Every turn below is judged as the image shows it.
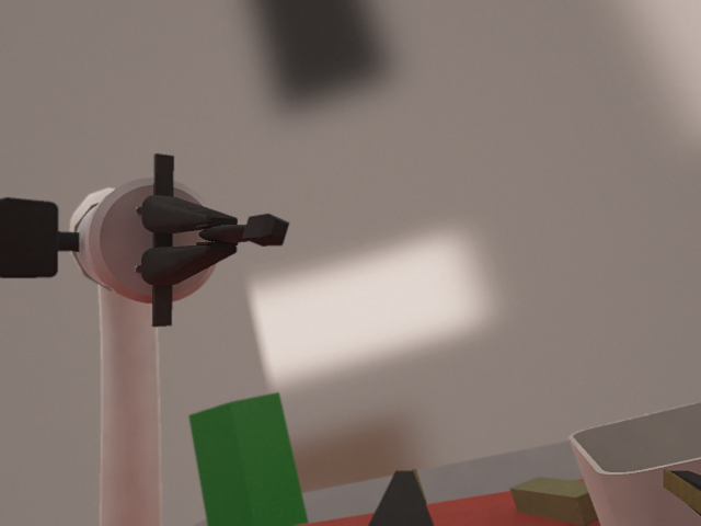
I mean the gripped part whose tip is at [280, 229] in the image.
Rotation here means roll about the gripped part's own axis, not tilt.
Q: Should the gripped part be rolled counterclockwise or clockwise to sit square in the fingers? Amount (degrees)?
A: 18.3 deg counterclockwise
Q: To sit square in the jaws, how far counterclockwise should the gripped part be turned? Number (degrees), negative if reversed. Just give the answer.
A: +18.3
